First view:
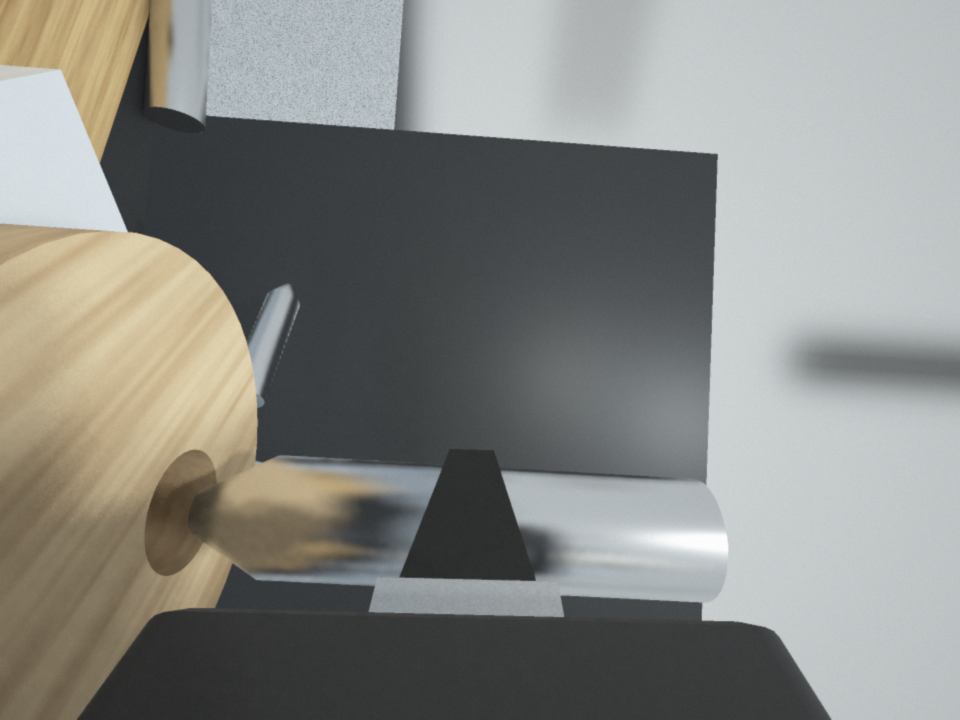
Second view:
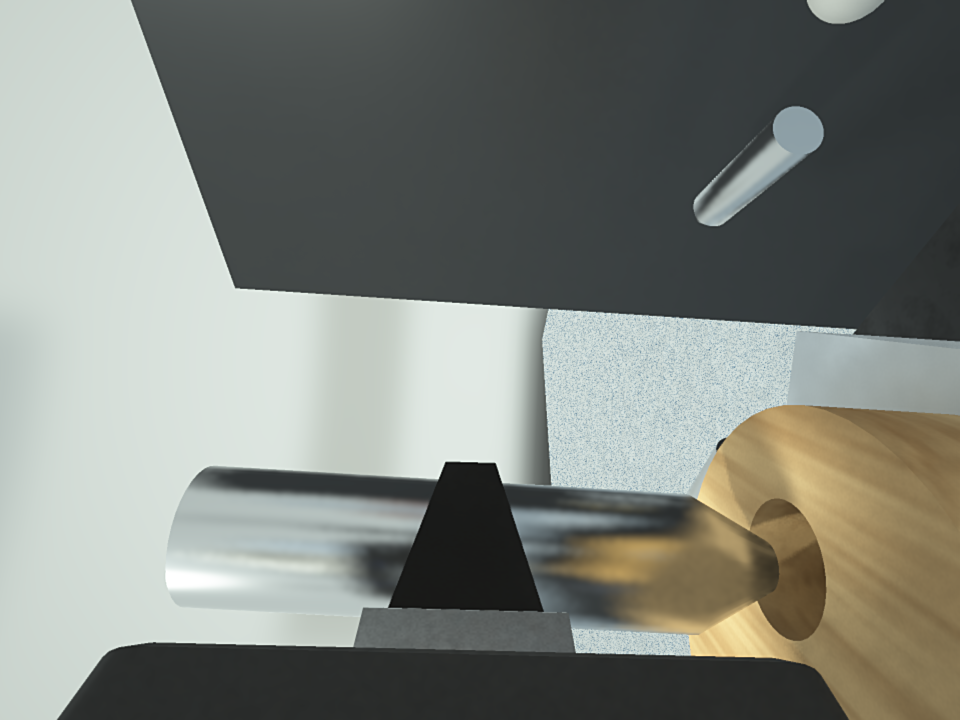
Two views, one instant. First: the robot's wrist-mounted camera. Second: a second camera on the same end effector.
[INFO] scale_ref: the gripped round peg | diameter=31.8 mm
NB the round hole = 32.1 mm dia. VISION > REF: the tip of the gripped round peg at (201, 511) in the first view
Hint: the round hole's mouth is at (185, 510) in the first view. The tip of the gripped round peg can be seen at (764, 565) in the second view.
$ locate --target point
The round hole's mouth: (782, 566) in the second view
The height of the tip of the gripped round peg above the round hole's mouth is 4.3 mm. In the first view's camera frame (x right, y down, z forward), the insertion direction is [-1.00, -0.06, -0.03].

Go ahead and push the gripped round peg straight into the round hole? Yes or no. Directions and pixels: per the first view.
Yes. It's lined up and straight, so push it straight in.
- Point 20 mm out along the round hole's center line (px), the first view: (260, 514)
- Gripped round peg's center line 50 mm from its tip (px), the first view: (388, 521)
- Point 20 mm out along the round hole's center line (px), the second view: (700, 562)
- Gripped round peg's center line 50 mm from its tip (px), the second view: (559, 554)
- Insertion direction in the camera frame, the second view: [1.00, 0.06, 0.02]
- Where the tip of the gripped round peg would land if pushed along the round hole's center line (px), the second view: (782, 566)
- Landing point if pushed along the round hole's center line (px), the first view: (185, 510)
